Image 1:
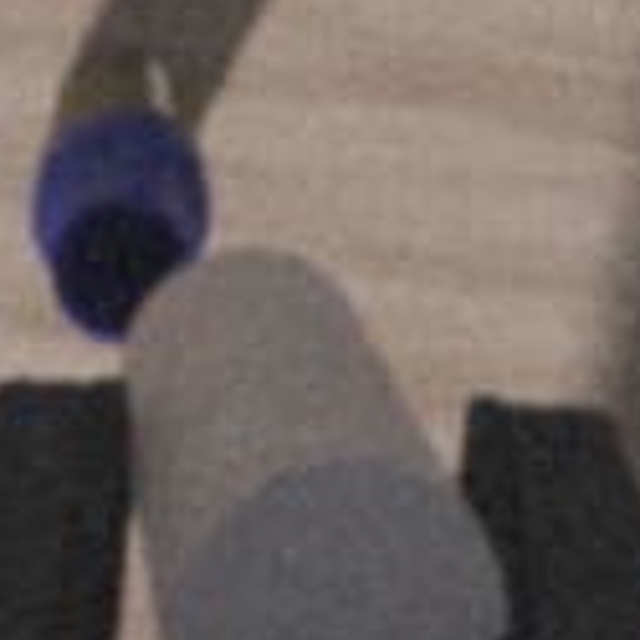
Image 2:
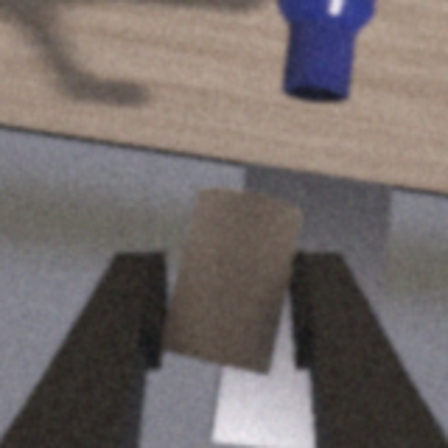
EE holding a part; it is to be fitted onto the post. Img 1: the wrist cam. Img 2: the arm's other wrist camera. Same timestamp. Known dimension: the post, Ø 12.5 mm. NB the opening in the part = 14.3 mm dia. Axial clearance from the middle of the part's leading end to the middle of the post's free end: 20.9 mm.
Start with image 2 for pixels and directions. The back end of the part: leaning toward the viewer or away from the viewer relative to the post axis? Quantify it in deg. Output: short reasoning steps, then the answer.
If it were straight, the part would be seen about 83° from end-on
It's seen about 78° from end-on
Its back end leans 83 - 78 = 5° toward the viewer, so its leading end points away from the viewer
So: 5° toward
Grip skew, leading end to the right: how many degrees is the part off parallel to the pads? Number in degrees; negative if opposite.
13
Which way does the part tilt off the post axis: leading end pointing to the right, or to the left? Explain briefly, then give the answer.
Leading end at [250, 203]
20 mm back along its center line: [223, 319]
If it were straight, that would be at [234, 321]
The difference has a component of 10.4 px to the left
At about 6.01 px/mm, that's 10.4 / 6.01 = 1.7 mm
Its back end leans asin(1.7 / 20) = 5° that way, so its leading end points to the right
So: right
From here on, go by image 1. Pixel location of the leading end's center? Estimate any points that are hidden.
[244, 375]
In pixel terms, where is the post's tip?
[121, 270]
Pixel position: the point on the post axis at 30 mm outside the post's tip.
[122, 432]
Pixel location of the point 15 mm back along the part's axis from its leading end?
[288, 501]
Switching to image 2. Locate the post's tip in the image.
[315, 94]
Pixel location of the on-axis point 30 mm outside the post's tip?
[295, 263]
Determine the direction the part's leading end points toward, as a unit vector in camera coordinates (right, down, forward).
[0.22, -0.94, 0.27]
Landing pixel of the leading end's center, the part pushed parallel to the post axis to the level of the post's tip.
[265, 87]
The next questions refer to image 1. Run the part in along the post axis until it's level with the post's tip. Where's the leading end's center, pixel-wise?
[222, 272]
